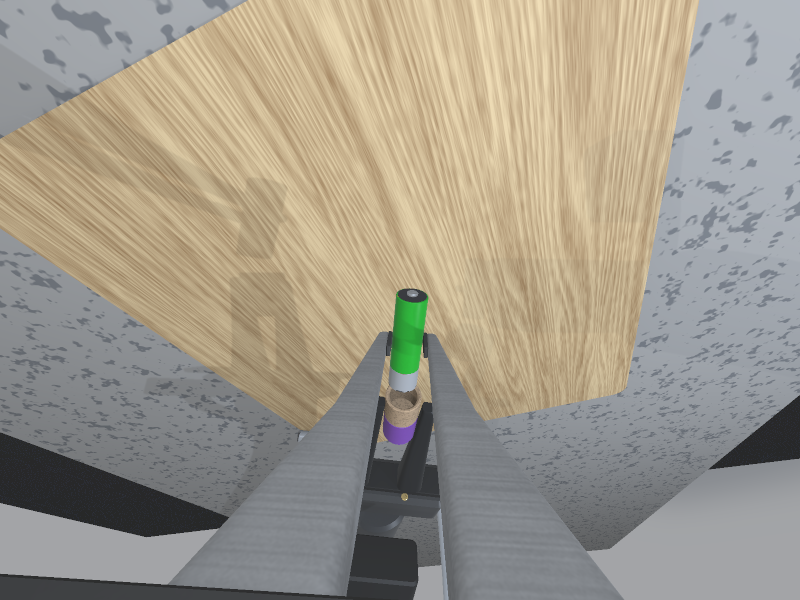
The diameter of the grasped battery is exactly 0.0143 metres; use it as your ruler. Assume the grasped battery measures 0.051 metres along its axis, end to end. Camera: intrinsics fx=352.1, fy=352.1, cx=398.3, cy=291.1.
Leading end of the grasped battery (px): (402, 382)
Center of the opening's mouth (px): (403, 394)
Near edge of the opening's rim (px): (401, 407)
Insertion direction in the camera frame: [-0.07, 0.73, 0.68]
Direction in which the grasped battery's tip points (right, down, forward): [-0.08, 0.89, 0.45]
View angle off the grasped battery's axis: 49°
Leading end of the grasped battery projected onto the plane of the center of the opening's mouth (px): (400, 396)
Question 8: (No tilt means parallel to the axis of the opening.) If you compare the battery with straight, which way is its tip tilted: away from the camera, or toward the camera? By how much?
Toward the camera, 16 degrees
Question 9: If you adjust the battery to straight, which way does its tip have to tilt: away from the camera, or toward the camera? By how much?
Away from the camera, 16 degrees
